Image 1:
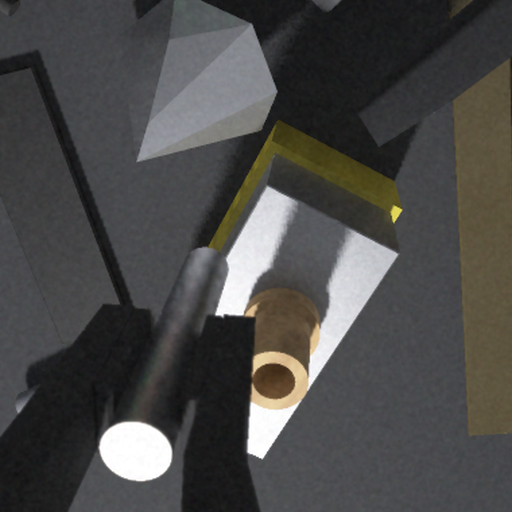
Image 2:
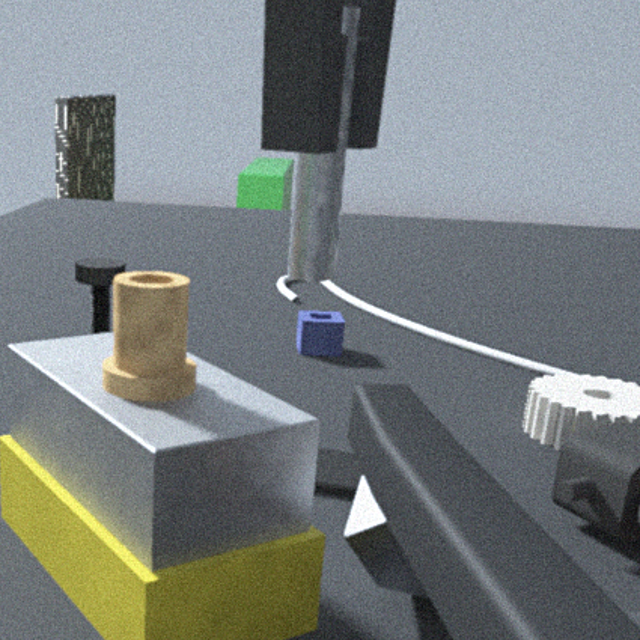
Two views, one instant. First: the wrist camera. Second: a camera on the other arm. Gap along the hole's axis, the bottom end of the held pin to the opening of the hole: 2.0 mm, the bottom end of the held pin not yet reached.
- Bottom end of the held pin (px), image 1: (206, 267)
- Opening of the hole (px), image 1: (273, 381)
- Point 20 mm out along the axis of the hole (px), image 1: (263, 461)
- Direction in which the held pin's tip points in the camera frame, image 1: [0.05, -0.31, 0.95]
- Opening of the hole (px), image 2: (151, 279)
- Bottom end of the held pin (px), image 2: (310, 276)
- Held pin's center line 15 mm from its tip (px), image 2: (318, 189)
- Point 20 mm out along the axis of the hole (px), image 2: (154, 164)
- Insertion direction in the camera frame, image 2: [-0.03, 0.94, 0.34]
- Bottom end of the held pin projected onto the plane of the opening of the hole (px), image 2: (309, 288)
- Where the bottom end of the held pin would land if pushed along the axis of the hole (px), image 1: (208, 262)
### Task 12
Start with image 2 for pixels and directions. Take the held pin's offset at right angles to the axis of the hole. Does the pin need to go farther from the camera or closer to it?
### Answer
Farther from the camera, by 1.5 mm.
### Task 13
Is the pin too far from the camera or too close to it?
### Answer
Too close to the camera, by 1.5 mm.
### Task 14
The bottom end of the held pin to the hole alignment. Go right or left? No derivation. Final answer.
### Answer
Left
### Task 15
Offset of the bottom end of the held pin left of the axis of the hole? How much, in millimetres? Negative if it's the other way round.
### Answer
-28.0
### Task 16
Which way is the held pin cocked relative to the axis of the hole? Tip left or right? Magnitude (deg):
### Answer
0.0 degrees
